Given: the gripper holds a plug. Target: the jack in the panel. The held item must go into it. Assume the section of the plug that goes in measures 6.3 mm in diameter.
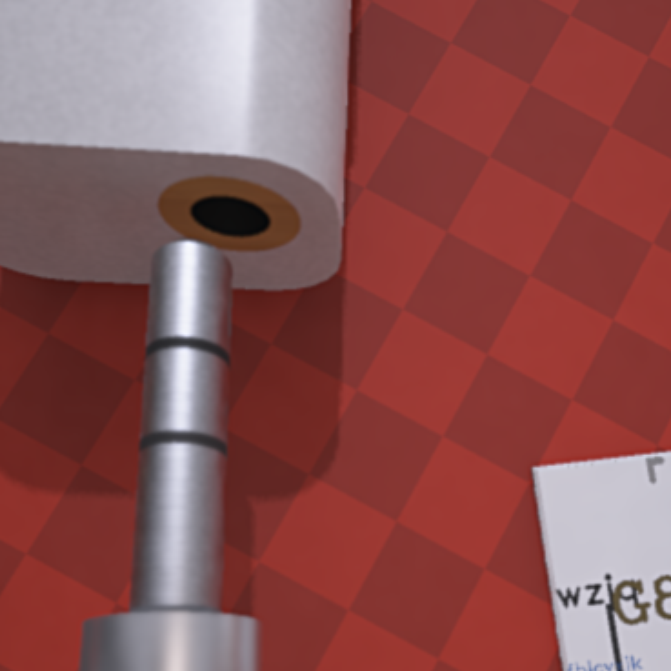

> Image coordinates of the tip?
(193, 255)

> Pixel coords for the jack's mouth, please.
(230, 217)

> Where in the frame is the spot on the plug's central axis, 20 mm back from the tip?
(181, 490)

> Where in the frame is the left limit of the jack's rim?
(189, 210)

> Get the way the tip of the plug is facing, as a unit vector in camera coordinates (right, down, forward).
[-0.03, -0.96, 0.27]

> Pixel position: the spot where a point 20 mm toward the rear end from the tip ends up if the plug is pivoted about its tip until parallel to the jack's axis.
(176, 497)

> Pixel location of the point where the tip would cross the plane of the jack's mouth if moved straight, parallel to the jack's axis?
(197, 193)

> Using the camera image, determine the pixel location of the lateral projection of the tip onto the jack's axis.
(227, 276)

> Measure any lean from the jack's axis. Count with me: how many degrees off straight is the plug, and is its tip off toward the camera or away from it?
8 degrees, away from the camera.

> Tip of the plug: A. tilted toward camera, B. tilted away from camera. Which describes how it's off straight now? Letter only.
B

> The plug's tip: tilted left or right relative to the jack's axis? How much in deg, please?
1° left

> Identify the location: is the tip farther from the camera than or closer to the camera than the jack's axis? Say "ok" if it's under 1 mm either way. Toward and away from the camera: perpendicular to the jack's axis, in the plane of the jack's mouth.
Closer

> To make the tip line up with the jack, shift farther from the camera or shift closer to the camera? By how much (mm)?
2.9 mm farther

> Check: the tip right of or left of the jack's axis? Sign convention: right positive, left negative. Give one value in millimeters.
-2.9

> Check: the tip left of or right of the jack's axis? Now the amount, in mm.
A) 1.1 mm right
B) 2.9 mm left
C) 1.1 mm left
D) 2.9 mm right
B

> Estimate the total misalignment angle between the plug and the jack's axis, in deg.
8
